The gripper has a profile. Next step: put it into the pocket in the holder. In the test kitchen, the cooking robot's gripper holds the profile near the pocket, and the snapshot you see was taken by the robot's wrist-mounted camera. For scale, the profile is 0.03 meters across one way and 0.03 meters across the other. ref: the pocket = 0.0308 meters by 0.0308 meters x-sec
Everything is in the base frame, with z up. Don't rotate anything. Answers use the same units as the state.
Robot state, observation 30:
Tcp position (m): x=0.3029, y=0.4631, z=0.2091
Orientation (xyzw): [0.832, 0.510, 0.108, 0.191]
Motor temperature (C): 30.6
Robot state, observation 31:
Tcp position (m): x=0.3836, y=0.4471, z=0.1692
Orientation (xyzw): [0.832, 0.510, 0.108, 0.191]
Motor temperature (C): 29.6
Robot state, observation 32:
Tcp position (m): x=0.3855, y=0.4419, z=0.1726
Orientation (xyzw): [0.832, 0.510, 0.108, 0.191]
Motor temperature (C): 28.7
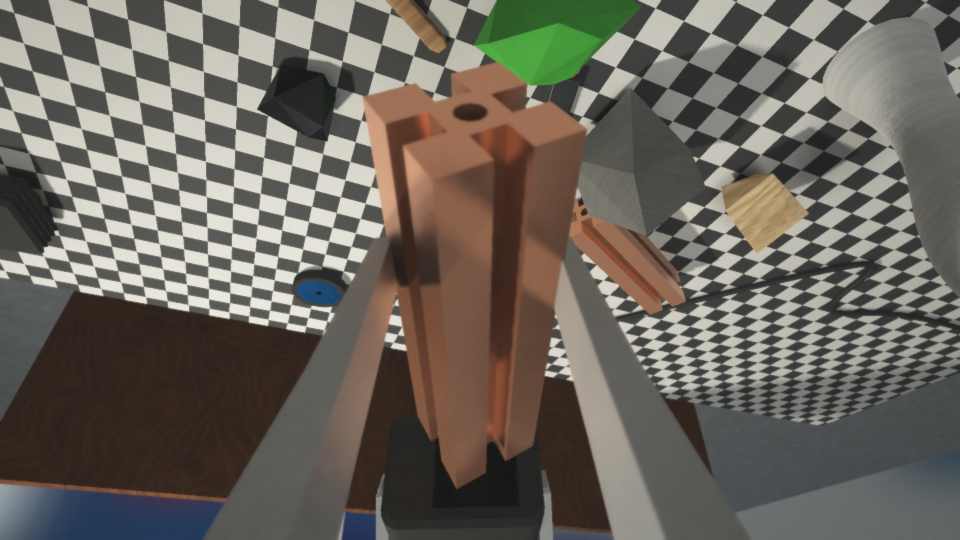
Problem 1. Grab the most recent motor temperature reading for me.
28.7 C

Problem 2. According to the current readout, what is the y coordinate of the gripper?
0.4419 m
